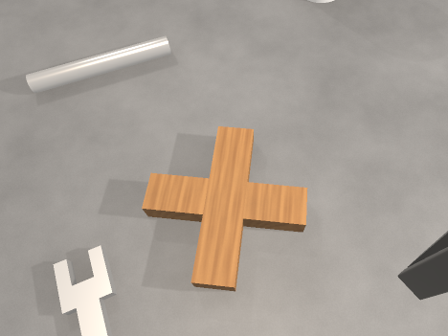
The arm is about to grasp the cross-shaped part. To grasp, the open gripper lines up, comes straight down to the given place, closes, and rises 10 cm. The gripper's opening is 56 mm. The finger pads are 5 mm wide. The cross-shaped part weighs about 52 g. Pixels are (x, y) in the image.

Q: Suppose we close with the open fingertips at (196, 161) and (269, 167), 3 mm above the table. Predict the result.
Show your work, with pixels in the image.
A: Way in: clear.
The fingers overlap it by 14 mm from their tips.
Width at the pads: 26 mm
Once gripped, the pads press on it head-on.
Weight: about 52 g
Center of mass: (226, 202), 33 mm horizontally from the middle of where it's gripped
The pads can hold that.
Answer: It's held firmly, and lifts cleanly.
